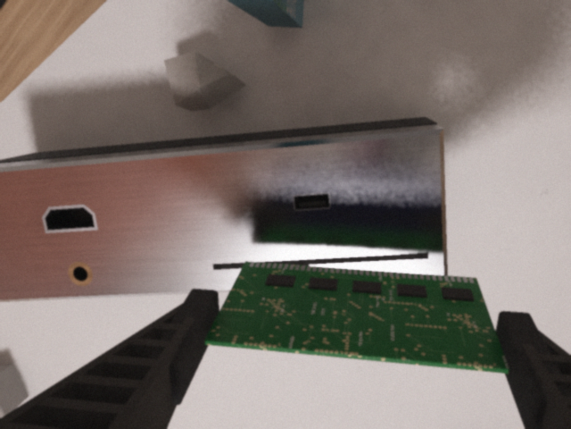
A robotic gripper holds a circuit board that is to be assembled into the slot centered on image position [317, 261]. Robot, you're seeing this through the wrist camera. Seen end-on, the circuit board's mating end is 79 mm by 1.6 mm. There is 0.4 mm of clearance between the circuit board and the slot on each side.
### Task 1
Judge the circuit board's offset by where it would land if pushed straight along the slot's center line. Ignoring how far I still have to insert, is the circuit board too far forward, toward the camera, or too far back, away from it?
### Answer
It's too far forward.
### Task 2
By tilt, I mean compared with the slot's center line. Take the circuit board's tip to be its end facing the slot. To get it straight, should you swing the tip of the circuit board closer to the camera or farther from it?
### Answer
farther
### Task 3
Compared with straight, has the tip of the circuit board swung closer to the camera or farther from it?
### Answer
closer
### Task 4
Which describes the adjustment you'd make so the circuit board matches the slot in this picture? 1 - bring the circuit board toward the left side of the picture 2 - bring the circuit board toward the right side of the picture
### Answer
1
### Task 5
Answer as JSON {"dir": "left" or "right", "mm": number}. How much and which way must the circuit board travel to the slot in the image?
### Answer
{"dir": "left", "mm": 14.5}
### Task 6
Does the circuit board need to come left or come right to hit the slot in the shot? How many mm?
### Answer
Left, 14.5 mm
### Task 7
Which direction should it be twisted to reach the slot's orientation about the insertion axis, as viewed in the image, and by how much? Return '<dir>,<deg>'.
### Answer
counterclockwise,7.0
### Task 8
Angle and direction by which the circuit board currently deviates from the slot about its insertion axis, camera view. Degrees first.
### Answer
7.0° clockwise
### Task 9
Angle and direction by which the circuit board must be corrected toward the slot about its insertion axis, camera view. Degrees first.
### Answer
7.0° counterclockwise
